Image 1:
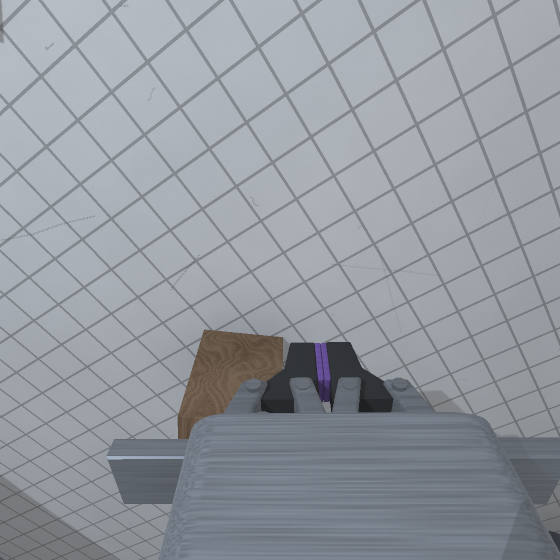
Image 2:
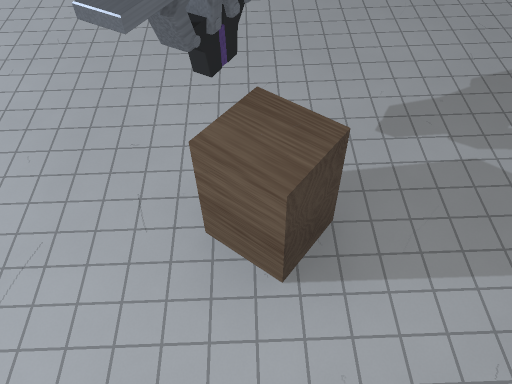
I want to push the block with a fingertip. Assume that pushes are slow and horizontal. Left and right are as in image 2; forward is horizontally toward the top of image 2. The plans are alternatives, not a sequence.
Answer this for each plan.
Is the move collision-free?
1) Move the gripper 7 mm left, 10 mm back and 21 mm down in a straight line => Yes
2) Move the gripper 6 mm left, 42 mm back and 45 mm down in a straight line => No
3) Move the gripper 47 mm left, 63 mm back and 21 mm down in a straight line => Yes
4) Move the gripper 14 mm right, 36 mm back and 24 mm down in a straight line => No
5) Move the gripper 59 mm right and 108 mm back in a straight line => No
